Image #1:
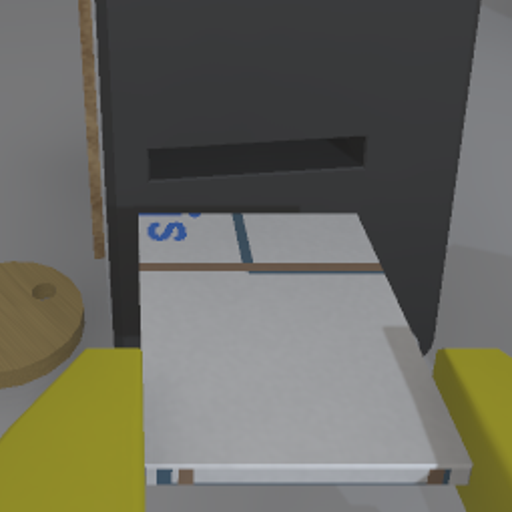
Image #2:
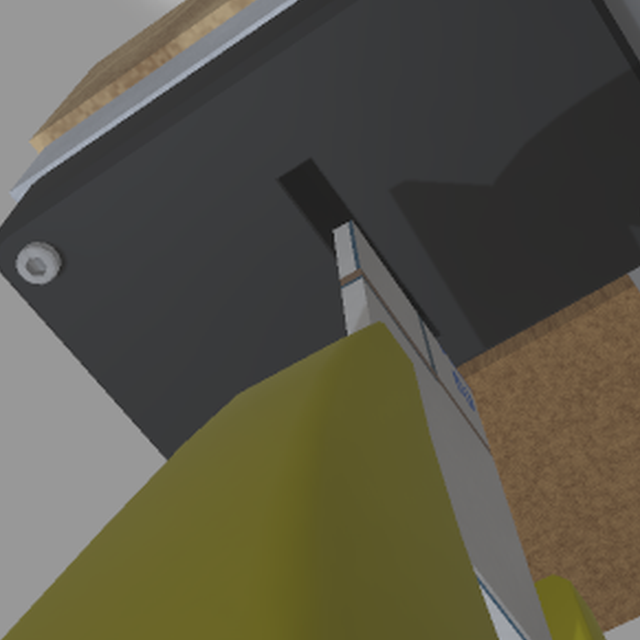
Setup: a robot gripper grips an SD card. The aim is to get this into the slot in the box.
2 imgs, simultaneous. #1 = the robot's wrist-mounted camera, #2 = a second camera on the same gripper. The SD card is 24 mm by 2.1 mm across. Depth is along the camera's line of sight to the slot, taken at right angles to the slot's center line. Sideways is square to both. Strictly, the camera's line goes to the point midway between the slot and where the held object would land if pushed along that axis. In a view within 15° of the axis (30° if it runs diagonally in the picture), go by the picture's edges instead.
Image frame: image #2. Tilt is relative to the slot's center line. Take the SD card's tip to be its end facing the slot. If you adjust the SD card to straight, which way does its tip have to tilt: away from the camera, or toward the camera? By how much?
Away from the camera, 3.3 degrees

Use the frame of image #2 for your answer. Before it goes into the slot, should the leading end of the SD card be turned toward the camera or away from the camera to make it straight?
away

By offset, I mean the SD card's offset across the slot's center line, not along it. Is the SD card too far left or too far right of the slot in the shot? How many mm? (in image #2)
Right, 3.5 mm

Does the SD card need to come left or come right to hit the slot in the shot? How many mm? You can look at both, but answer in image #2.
Left, 3.5 mm

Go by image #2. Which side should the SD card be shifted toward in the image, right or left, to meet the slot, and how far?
Left, 3.5 mm

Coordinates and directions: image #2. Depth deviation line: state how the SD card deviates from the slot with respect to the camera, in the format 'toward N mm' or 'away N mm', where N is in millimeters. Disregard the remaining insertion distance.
away 1.8 mm

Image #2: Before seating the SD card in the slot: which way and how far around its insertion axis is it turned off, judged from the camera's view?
clockwise 2.0°

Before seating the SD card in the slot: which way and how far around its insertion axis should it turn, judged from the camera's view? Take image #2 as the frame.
counterclockwise 2.0°

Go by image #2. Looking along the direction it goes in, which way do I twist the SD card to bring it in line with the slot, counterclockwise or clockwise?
Twist it 2.0° counterclockwise.
